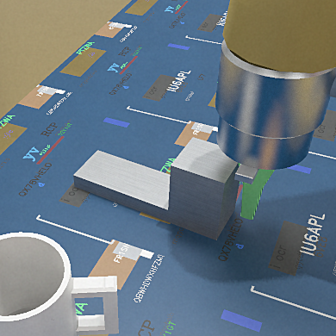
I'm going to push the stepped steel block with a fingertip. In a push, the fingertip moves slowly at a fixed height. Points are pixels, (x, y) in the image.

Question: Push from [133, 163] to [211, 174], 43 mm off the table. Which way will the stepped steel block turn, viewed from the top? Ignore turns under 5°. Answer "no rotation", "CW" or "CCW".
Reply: no rotation
